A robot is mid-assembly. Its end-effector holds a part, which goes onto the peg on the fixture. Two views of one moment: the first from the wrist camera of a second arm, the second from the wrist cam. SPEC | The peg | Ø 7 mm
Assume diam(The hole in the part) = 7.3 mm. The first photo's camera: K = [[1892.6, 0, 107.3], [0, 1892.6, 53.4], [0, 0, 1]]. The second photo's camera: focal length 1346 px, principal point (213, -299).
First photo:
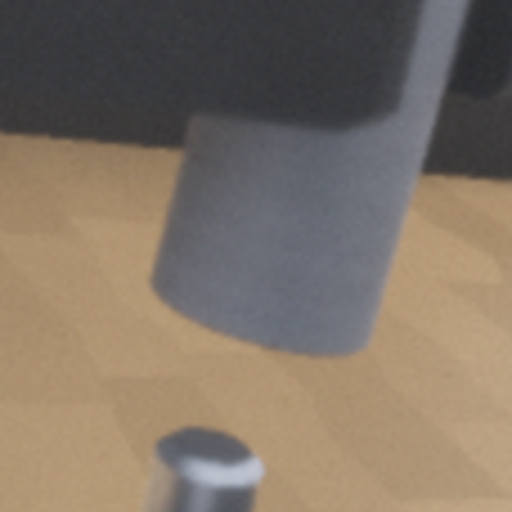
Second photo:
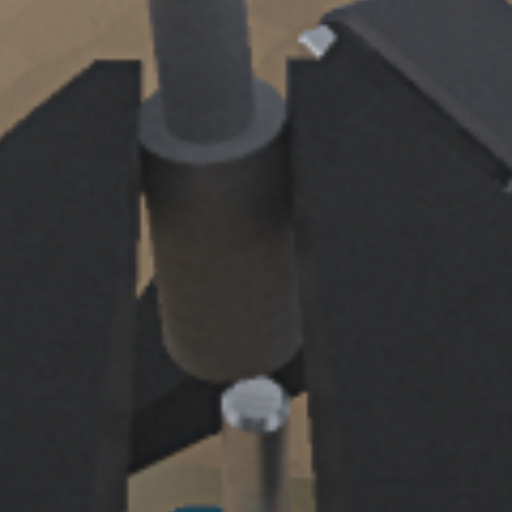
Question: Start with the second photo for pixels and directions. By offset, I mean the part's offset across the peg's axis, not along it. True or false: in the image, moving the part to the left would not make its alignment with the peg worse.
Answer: False

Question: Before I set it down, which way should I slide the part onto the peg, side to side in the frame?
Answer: Right

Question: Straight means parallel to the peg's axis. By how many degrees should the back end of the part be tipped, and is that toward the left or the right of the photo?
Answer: 5°, toward the right.

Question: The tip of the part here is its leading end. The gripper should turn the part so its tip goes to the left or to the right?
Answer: So the tip goes to the left.
